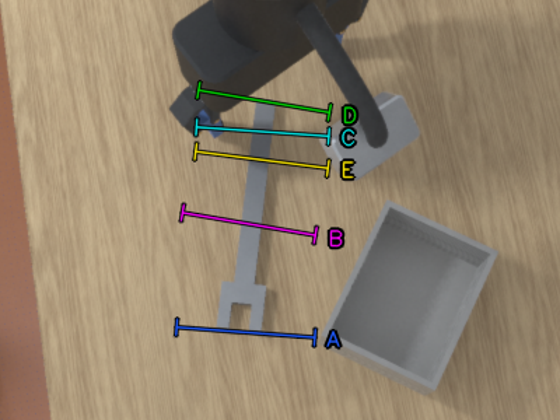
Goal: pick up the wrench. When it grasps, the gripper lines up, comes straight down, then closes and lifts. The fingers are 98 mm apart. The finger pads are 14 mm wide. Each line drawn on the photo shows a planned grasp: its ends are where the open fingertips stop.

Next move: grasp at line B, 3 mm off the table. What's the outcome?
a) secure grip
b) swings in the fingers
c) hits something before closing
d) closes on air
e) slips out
a
